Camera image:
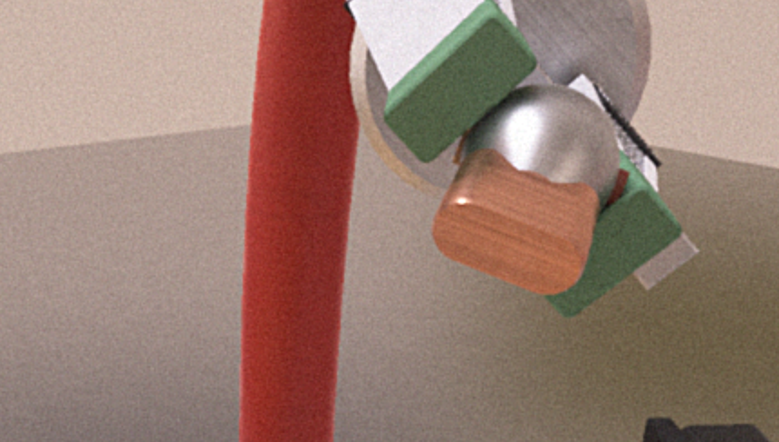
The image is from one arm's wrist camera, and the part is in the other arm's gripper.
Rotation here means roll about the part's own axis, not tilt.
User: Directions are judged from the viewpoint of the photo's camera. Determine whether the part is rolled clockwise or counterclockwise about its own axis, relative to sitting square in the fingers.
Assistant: counterclockwise

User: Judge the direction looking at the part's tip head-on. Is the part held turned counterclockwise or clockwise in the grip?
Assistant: counterclockwise

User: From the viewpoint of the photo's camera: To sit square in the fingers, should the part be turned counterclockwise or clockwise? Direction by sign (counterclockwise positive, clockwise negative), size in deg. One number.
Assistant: -28.9

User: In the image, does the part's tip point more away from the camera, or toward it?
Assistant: toward
